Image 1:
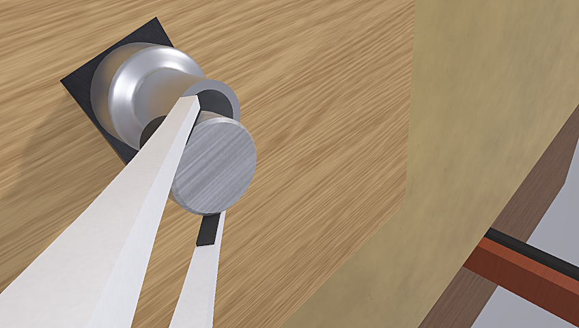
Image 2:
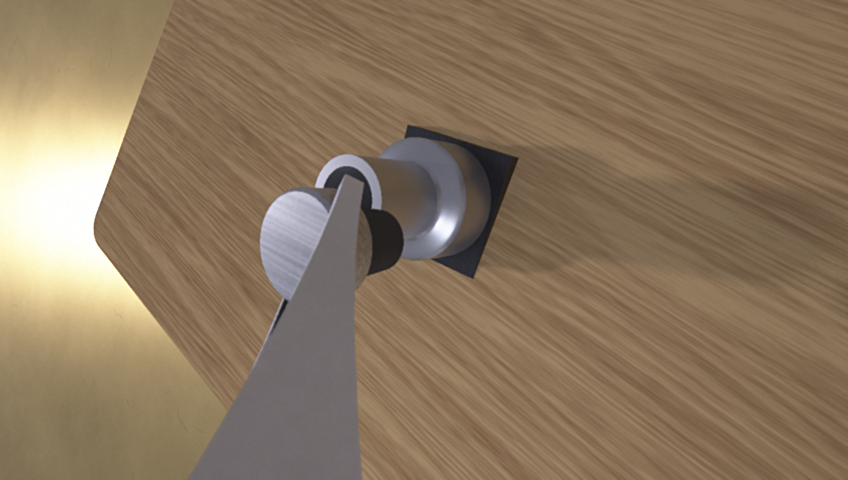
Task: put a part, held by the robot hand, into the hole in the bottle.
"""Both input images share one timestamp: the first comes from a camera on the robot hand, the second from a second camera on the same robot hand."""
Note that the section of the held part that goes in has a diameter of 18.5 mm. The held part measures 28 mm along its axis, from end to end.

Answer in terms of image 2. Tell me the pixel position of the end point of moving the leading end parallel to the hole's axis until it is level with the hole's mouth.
(387, 239)
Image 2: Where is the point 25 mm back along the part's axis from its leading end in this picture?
(308, 246)
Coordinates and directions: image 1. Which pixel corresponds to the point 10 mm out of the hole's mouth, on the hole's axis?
(226, 124)
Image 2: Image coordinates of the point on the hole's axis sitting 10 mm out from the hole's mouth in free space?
(320, 199)
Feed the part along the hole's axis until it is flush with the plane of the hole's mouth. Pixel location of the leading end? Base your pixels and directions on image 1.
(159, 139)
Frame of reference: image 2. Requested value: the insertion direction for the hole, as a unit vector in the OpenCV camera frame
[0.55, -0.08, 0.83]
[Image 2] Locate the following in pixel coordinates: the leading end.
(378, 240)
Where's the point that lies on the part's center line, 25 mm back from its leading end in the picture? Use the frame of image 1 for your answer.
(211, 165)
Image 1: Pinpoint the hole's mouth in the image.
(209, 118)
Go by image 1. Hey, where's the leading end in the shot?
(165, 141)
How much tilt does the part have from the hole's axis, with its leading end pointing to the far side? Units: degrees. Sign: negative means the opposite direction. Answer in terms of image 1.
-1
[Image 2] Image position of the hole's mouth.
(346, 199)
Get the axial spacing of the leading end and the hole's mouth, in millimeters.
4 mm
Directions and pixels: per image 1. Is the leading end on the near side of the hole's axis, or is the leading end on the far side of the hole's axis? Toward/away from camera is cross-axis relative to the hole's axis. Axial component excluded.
Near side
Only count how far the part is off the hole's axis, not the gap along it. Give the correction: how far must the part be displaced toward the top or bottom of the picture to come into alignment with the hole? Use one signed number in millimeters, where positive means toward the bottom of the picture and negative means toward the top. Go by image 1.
-12 mm
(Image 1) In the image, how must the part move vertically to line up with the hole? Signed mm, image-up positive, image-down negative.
+12 mm
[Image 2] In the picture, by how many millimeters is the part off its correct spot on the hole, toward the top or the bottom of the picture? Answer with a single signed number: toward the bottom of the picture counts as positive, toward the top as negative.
+11 mm
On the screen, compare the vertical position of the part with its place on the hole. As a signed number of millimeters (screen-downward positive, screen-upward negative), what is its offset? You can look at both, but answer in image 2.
+11 mm
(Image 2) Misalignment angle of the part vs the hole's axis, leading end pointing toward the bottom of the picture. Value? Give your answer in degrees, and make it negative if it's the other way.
1
